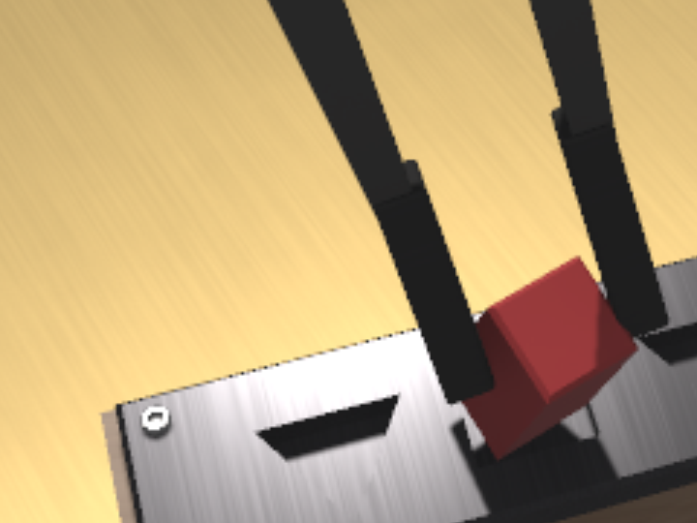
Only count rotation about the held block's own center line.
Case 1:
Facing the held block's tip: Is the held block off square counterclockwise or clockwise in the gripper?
Clockwise
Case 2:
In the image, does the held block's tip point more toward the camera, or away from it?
Away
